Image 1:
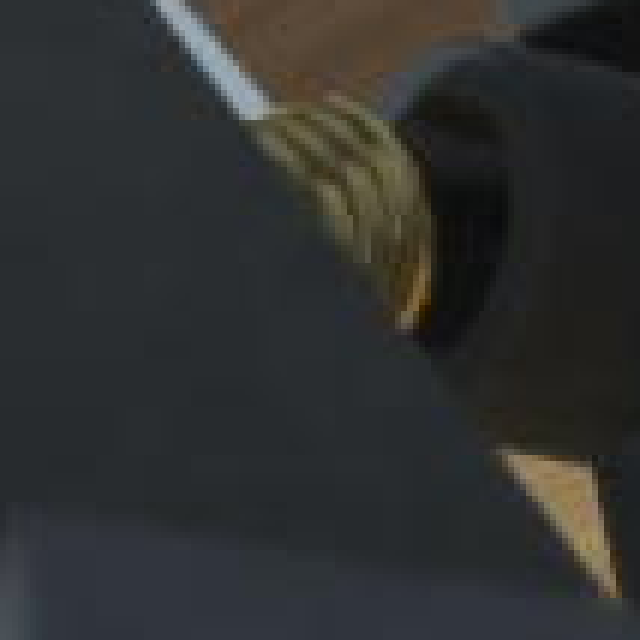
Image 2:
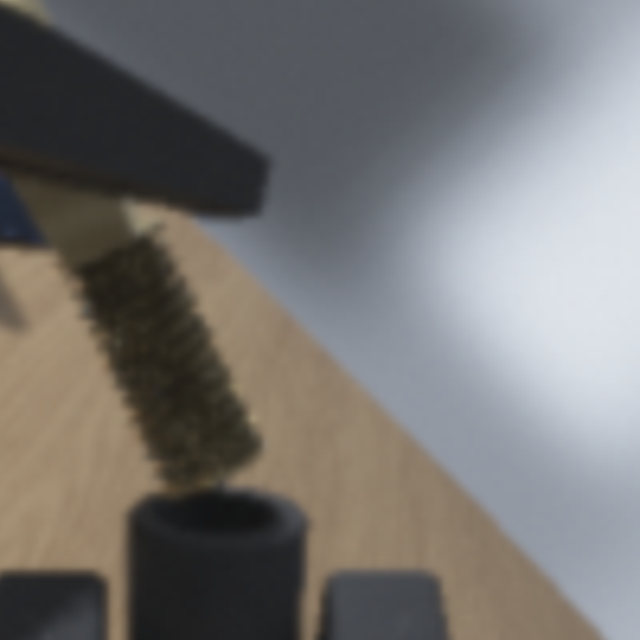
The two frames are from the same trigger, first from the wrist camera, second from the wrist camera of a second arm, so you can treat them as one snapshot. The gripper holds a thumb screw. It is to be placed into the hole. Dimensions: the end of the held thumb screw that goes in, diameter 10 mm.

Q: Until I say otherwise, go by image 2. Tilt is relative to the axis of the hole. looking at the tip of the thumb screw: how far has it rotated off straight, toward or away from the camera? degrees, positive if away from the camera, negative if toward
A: -5°
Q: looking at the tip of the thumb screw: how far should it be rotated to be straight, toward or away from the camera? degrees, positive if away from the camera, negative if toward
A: +5°
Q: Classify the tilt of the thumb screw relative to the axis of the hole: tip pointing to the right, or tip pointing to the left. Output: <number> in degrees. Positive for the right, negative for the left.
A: +25
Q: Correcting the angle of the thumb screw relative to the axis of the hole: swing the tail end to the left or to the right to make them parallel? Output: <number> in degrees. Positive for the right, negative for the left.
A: +25
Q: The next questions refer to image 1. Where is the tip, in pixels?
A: (350, 219)
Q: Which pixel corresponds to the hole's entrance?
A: (425, 230)
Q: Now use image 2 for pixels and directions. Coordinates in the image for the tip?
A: (215, 472)
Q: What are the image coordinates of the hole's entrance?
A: (217, 511)
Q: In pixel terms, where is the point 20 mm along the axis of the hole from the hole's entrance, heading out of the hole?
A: (222, 275)
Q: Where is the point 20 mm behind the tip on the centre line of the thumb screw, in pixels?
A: (113, 252)
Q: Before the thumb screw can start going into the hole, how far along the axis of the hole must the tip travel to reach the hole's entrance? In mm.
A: 3.5 mm
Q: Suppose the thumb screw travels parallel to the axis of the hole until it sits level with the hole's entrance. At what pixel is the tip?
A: (214, 511)
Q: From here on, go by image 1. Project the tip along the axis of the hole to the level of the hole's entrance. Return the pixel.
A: (425, 235)
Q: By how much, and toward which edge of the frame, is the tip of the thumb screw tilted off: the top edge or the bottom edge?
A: 23° toward the top edge
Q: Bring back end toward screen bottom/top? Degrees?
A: Toward screen top, 23°
